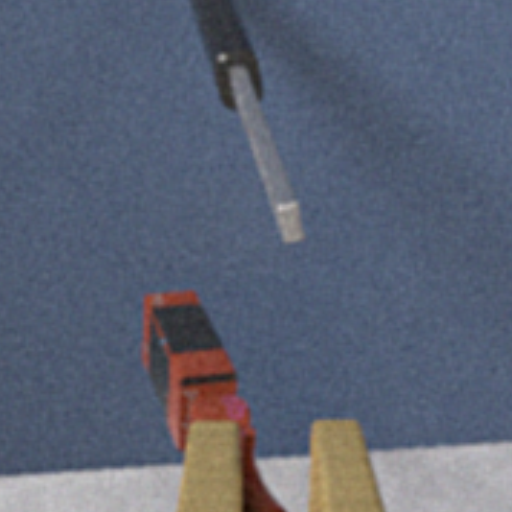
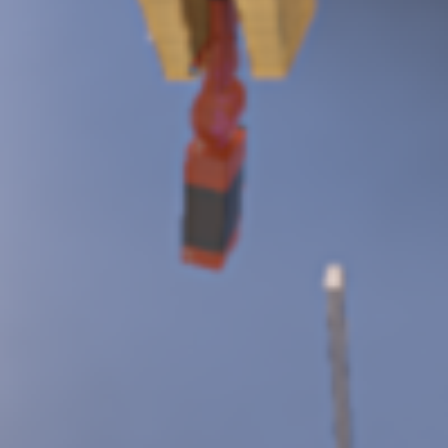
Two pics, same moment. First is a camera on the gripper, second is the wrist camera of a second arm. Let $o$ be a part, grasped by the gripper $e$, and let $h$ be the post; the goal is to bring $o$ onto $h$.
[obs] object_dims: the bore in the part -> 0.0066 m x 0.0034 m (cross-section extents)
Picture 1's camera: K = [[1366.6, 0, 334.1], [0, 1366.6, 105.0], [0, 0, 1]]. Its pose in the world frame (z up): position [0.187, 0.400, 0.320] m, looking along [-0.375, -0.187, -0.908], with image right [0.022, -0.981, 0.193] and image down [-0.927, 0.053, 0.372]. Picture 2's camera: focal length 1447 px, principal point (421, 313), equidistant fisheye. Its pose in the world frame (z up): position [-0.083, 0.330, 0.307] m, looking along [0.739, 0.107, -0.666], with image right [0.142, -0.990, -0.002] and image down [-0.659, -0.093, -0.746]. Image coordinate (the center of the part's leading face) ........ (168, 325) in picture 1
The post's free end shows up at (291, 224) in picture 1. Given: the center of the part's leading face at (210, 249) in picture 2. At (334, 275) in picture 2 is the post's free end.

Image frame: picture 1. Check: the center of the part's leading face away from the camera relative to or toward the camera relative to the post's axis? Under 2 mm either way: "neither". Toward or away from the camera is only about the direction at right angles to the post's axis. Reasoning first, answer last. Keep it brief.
Picture 1: leading end at (168, 325), post at (291, 224)
Picture 2: leading end at (210, 249), post at (334, 275)
Let g be the gap along the axis, d the offset away from picture 1's camera, and s the offset to the right in picture 1
s ≈ -19.8 mm
In picture 1 it looks 7.0 mm out along the axis: 0.48 g + 0.87 d + 0.09 s = 7.0
In picture 2 it looks 5.3 mm out along the axis: 0.76 g - 0.64 d - 0.01 s = 5.3
Solving: g = 10.4 mm, d = 4.4 mm
Final answer: away

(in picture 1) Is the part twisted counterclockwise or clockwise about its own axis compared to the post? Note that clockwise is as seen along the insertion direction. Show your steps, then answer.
Across its leading end, its midline runs from (143, 327) to (194, 323)
Matched to the post, that would run from (143, 333) to (193, 317)
So it's rolled about 14° clockwise
Final answer: clockwise

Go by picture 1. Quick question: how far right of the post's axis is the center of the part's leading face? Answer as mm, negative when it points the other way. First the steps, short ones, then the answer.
Leading end at (168, 325), post at (291, 224)
Gap along the axis ≈ 10.5 mm
Pushed straight on, it lands at (162, 286)
Its miss has a component of 140.6 px left
Scale that way ≈ 7.1 px/mm
Offset = 140.6 / 7.1 = 19.8 mm
Final answer: -19.8

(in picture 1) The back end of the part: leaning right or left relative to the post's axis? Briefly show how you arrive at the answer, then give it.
Leading end at (168, 325)
30 mm back along its center line: (224, 449)
If it were straight, that would be at (190, 461)
The difference has a component of 36.0 px right
At about 8.81 px/mm, that's 36.0 / 8.81 = 4.1 mm
Its back end leans asin(4.1 / 30) = 8° that way, so its leading end points left
Final answer: right

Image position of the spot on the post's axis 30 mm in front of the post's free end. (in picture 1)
(332, 335)

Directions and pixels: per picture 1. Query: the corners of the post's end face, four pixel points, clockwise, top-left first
(277, 207), (298, 203), (305, 240), (285, 245)

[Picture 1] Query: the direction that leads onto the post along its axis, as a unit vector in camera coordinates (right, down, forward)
[-0.19, -0.37, 0.91]

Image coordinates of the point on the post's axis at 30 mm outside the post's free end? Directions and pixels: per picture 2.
(326, 128)

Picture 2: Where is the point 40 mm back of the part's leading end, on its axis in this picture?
(223, 36)

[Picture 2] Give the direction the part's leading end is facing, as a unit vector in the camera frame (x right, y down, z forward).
[-0.13, 0.75, 0.65]

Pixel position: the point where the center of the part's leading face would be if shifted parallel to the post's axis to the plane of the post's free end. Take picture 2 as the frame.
(216, 298)

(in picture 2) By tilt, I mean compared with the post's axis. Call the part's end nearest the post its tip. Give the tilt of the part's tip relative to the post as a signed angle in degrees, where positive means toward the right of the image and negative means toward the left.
-8°

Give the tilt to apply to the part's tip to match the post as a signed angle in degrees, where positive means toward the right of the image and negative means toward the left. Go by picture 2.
+8°
